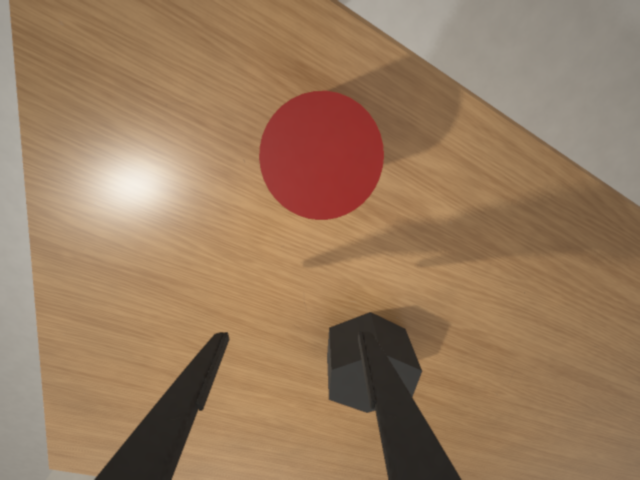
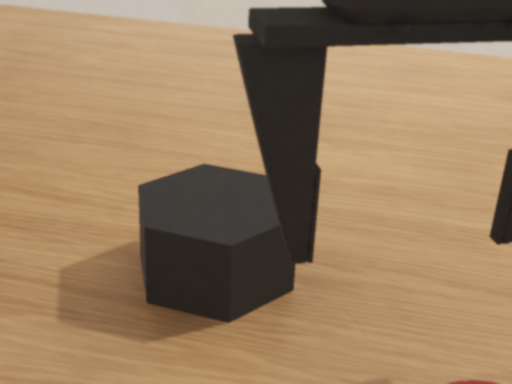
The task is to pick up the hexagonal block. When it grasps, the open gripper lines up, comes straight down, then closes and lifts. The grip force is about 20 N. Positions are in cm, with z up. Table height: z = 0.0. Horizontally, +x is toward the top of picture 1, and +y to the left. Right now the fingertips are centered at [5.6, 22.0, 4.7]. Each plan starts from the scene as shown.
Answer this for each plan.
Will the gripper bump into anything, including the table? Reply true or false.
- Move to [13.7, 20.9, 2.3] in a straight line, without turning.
false
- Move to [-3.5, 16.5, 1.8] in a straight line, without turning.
true
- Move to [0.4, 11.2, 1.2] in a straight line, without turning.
true
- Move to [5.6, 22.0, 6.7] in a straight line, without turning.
false
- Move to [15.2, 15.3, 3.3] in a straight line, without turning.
true
